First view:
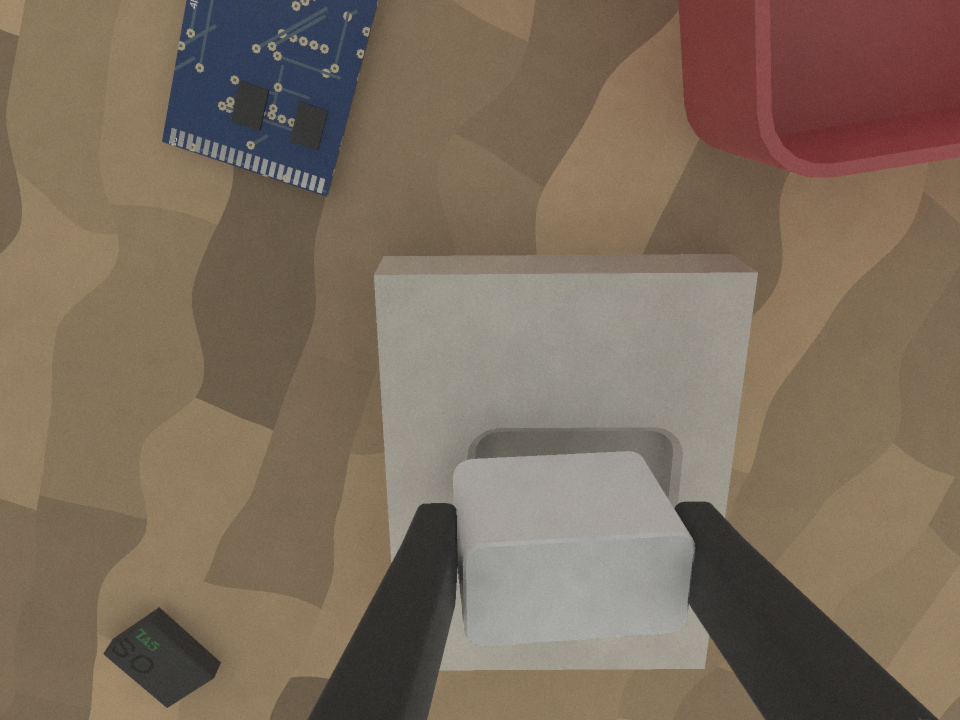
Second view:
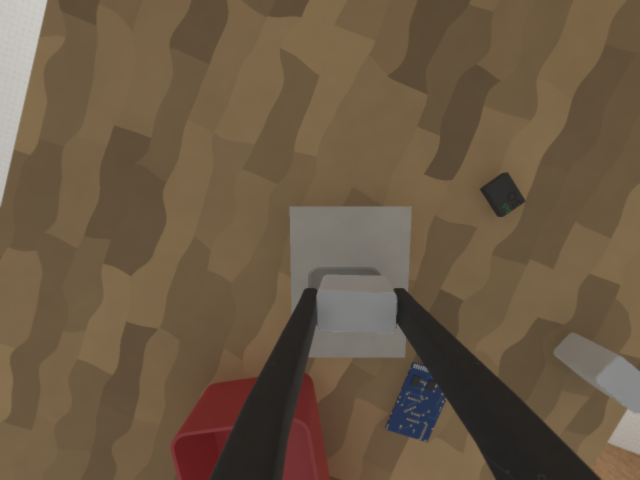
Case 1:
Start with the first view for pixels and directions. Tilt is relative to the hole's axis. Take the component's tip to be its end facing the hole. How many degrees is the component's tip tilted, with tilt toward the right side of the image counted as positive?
-5°
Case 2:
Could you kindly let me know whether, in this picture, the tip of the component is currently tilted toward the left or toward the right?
The tip is tilted toward the left.
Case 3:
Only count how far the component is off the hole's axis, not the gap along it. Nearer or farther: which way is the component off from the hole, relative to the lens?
Nearer
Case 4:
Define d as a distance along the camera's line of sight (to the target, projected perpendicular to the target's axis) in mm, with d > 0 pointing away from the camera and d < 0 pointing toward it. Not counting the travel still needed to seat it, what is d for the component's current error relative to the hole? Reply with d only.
-1.8
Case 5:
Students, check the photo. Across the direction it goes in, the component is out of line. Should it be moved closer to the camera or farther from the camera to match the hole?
Farther
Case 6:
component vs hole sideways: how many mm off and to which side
6.9 mm, left
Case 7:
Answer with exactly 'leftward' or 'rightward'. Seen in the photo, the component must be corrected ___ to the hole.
rightward
